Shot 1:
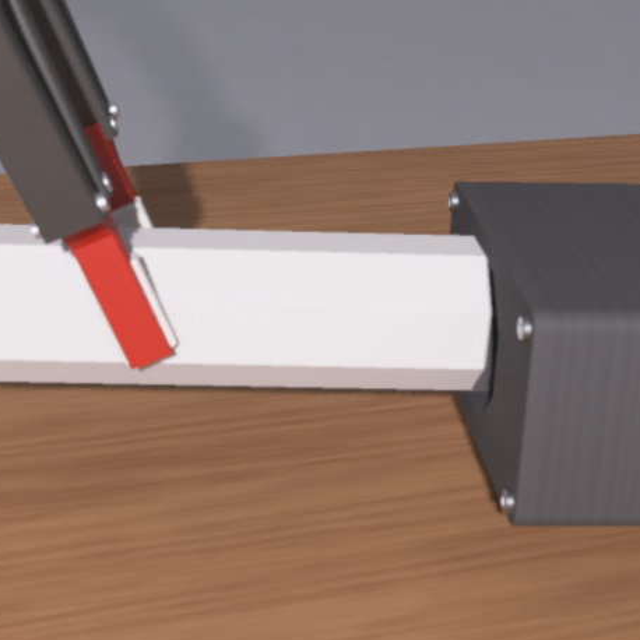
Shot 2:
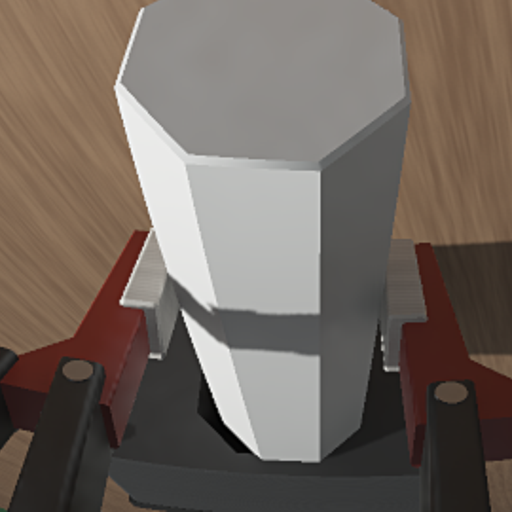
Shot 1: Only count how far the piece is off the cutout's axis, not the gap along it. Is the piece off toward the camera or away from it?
away

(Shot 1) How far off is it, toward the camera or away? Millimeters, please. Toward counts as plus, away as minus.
-4.5 mm

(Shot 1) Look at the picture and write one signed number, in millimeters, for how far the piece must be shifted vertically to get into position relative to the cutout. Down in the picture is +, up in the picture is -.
+5.5 mm
